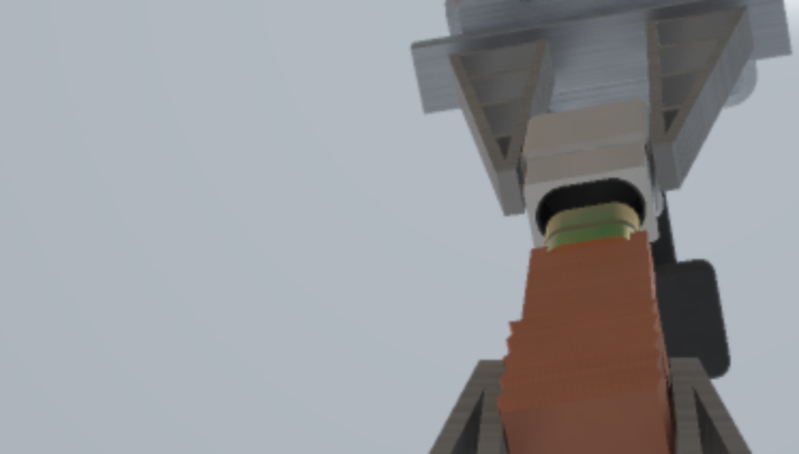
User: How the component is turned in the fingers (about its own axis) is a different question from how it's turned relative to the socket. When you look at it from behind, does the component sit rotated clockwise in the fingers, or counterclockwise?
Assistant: counterclockwise

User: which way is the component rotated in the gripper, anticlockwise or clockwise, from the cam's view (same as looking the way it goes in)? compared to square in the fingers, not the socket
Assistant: anticlockwise

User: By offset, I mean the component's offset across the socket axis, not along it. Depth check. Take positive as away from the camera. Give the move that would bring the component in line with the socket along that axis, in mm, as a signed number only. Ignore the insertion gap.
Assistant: +0.6

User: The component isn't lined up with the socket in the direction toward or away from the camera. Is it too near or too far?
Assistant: Too near

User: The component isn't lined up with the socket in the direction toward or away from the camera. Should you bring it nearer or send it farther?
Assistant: Farther
